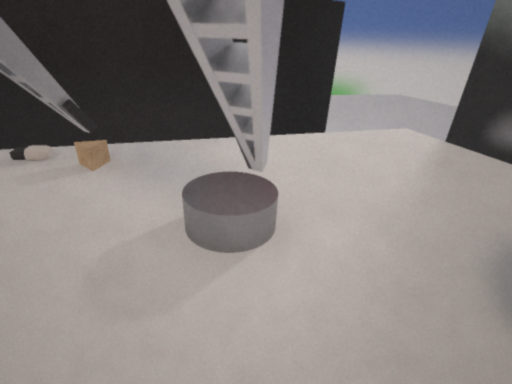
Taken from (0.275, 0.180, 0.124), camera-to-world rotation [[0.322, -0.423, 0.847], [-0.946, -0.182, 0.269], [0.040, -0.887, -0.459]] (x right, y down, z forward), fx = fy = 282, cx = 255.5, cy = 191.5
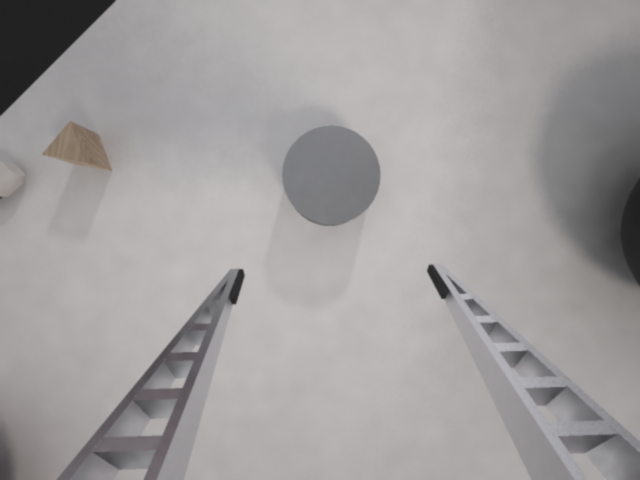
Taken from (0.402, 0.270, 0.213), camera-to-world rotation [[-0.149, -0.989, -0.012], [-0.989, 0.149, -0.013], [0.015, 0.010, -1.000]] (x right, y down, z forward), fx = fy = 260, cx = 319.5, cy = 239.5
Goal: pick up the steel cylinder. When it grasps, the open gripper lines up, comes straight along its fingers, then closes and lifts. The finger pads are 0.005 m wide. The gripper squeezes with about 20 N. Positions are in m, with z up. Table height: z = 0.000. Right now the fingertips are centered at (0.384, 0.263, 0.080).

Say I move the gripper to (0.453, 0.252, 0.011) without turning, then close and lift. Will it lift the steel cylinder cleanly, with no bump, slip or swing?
Yes
